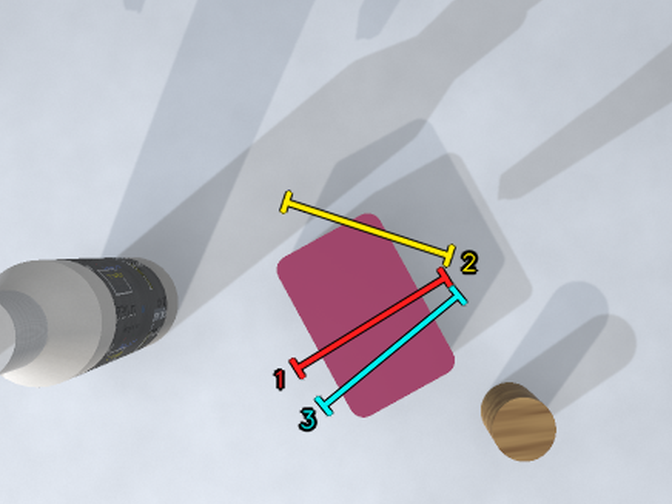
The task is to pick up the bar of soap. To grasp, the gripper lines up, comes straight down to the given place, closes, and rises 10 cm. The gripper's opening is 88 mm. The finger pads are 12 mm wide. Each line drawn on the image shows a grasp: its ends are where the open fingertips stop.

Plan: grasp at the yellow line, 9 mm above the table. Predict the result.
It slips out as the fingers close.
